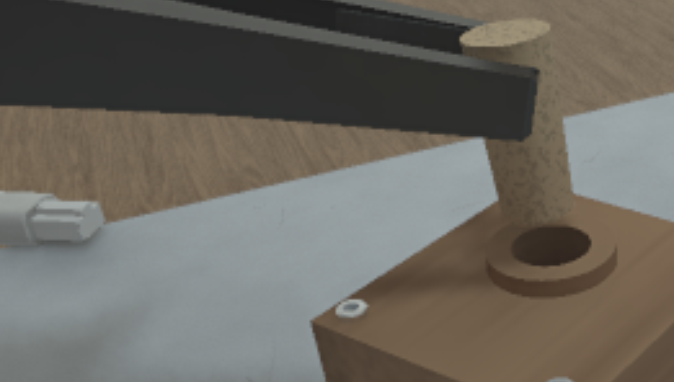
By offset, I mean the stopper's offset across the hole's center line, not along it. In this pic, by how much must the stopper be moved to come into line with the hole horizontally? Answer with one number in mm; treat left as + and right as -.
-1.7 mm

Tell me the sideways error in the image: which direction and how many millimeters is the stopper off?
Left, 1.7 mm

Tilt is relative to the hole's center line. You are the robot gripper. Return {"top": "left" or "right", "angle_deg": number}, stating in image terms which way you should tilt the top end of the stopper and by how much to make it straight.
{"top": "right", "angle_deg": 4}

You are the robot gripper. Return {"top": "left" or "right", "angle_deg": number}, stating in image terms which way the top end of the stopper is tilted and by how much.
{"top": "left", "angle_deg": 4}

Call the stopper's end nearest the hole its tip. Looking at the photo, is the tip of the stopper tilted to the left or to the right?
To the right.

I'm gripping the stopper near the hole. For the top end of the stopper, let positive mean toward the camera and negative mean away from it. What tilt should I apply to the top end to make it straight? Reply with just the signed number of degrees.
4

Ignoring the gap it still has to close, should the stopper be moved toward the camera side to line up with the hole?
Yes
